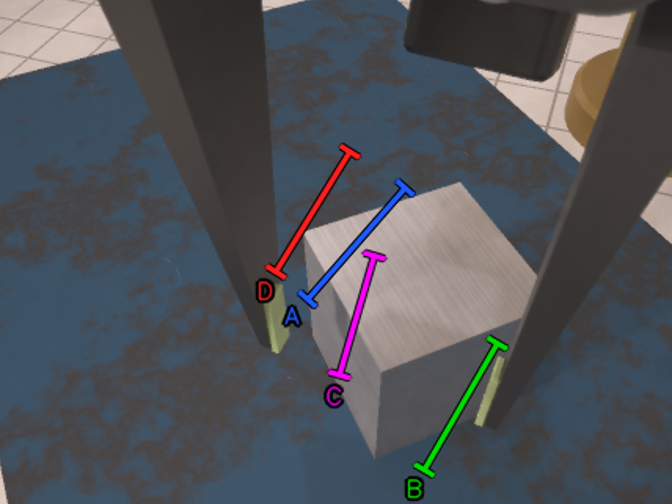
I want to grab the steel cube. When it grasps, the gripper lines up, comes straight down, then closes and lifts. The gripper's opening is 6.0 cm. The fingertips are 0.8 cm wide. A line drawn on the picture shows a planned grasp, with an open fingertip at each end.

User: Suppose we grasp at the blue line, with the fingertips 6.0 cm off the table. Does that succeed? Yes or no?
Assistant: No
